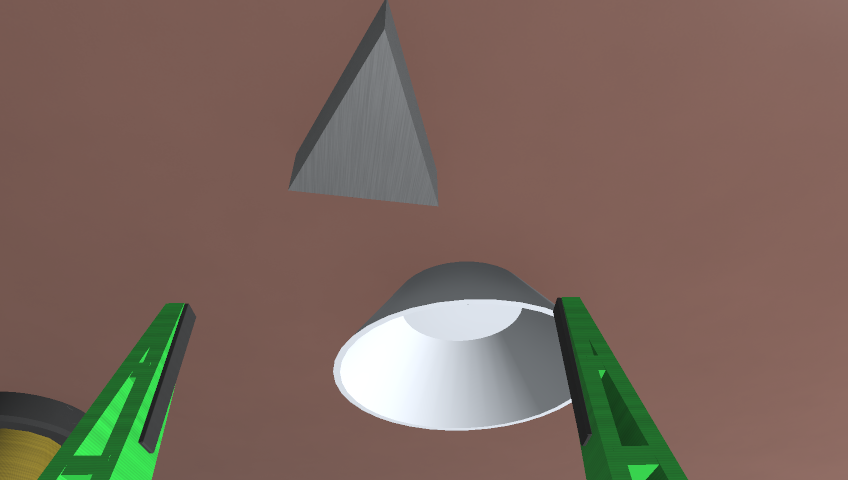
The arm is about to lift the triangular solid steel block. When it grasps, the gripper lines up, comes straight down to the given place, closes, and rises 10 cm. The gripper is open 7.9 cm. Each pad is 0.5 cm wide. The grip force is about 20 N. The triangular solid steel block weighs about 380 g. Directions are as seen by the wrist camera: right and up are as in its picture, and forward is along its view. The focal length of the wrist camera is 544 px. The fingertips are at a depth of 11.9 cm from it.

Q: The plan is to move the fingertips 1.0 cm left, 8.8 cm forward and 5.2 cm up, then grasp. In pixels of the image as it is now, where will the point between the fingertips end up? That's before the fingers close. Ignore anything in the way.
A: [368, 141]

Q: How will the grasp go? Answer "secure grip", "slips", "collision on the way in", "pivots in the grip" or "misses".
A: secure grip

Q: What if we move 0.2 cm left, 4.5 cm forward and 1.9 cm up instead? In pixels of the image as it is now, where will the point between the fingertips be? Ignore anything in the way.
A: [381, 225]

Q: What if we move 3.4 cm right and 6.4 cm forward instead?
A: [493, 283]

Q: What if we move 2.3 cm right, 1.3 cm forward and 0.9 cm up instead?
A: [474, 262]

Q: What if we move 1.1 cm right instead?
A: [425, 306]

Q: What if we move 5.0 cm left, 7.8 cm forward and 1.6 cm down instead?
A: [255, 323]

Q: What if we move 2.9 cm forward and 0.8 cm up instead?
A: [384, 264]

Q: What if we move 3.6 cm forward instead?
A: [385, 291]
